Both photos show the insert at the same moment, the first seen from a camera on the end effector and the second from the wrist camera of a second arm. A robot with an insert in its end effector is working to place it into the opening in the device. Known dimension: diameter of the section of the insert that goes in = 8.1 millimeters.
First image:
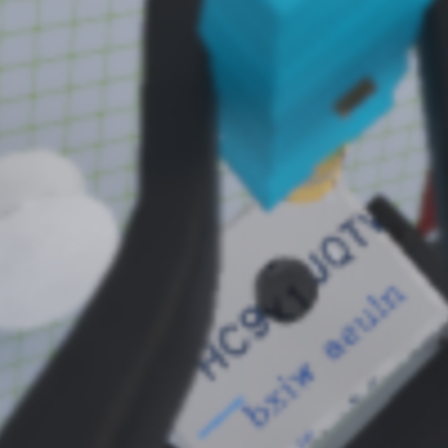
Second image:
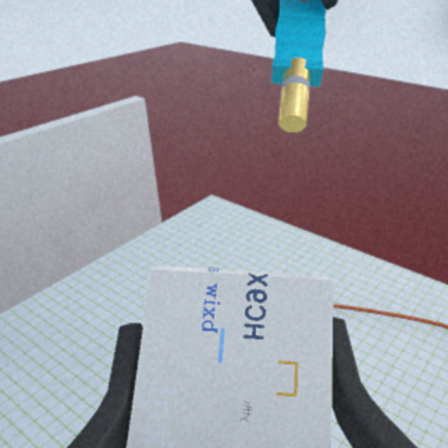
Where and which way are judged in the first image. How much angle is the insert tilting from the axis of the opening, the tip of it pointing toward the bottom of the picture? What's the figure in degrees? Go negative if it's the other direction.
+0.2

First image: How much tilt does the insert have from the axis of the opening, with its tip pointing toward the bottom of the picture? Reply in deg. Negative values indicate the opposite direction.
+0.2

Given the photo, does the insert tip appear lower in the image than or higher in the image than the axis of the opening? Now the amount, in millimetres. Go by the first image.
higher, 7 mm

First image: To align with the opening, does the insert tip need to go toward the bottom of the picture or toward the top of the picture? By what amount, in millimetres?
down, 7 mm

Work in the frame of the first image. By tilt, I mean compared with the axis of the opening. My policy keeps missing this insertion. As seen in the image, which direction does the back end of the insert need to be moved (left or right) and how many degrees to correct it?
Left, 2.4 degrees

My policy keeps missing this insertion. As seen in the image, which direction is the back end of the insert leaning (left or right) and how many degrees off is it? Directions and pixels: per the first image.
Right, 2.4 degrees
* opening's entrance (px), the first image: (285, 290)
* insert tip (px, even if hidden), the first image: (300, 164)
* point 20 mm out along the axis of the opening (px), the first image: (282, 272)
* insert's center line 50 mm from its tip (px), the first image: (322, 22)
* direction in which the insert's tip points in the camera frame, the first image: [-0.06, 0.35, 0.93]
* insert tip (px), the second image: (292, 124)
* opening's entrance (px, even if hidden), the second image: (259, 292)
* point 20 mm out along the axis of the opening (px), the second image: (264, 219)
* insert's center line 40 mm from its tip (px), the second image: (302, 14)
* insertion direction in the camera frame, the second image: [-0.07, 0.96, -0.28]
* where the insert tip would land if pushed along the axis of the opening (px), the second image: (284, 298)
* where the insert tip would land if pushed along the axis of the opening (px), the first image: (304, 237)

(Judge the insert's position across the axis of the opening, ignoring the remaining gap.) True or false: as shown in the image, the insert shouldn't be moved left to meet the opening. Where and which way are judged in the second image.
False
